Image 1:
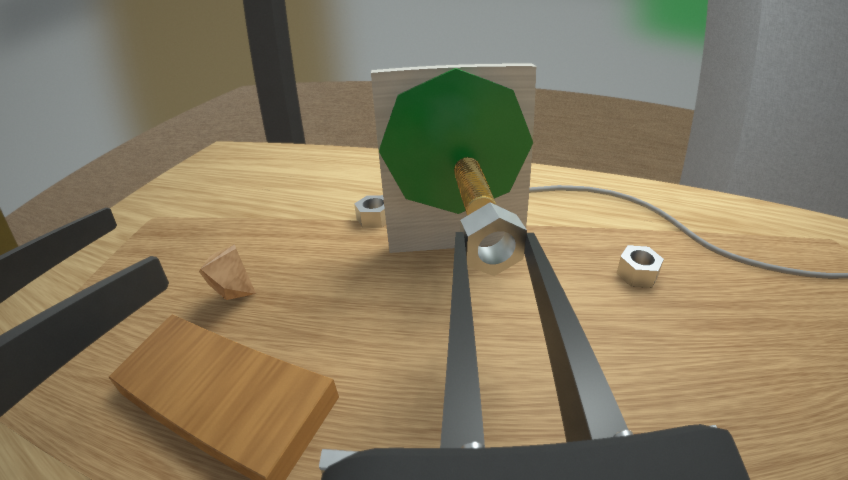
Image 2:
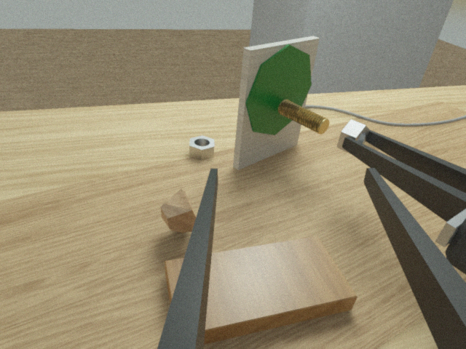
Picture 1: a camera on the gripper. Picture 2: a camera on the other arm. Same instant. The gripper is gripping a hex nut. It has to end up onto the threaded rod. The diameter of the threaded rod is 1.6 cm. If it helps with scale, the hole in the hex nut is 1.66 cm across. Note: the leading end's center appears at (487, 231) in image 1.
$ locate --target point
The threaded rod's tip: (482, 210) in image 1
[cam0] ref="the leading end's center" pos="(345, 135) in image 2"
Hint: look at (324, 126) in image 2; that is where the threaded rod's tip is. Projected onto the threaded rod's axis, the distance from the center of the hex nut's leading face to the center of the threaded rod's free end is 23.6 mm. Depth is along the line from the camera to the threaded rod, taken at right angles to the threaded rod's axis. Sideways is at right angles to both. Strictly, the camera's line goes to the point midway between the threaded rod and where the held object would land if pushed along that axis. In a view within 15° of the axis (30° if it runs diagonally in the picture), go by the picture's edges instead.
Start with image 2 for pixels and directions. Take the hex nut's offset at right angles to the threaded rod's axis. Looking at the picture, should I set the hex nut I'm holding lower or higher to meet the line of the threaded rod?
lower
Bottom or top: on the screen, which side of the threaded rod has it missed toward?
top
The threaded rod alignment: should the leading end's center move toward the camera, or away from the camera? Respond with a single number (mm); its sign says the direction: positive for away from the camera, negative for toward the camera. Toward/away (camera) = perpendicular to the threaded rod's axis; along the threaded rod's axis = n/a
2.9
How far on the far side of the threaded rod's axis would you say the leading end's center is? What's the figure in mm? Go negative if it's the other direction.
-2.9
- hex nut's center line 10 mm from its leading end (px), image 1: (494, 243)
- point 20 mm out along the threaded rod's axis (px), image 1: (489, 232)
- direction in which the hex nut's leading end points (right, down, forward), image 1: [-0.16, -0.54, 0.83]
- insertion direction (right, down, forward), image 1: [-0.06, -0.55, 0.83]
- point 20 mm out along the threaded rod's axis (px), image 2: (342, 135)
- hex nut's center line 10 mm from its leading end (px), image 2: (356, 139)
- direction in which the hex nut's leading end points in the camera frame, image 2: [-0.72, -0.44, 0.53]
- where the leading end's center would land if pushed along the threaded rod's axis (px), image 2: (324, 124)
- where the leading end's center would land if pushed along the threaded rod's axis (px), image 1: (478, 205)
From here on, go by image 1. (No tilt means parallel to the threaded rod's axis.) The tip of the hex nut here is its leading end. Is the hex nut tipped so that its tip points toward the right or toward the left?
Its tip points toward the left.
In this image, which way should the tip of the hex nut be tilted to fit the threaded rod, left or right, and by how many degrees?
Right, 6 degrees
